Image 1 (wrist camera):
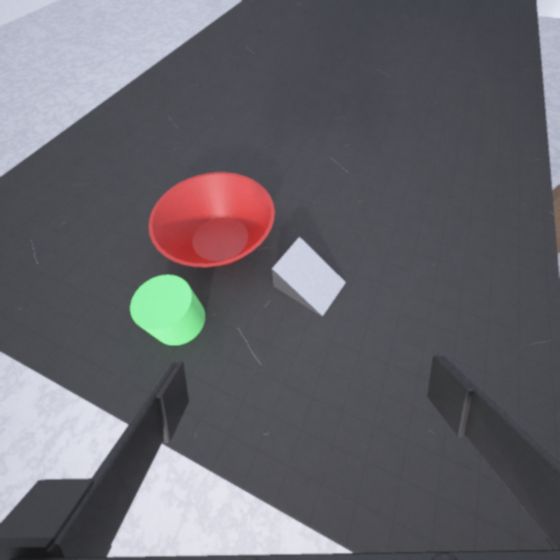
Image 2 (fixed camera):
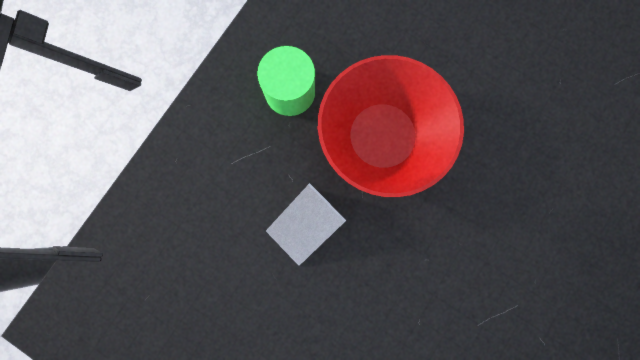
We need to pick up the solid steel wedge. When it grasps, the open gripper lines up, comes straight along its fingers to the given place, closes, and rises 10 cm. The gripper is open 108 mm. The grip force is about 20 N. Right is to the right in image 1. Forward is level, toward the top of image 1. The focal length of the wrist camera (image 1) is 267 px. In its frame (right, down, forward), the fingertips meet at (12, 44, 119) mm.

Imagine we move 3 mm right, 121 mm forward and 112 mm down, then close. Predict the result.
It slips out of the fingers as they lift.

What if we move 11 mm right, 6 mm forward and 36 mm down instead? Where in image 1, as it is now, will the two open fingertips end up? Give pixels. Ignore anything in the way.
(227, 380) and (415, 375)

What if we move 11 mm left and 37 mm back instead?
(140, 483) and (425, 478)

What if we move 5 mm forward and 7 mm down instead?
(192, 373) and (420, 368)

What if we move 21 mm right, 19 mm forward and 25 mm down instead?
(243, 353) and (436, 349)
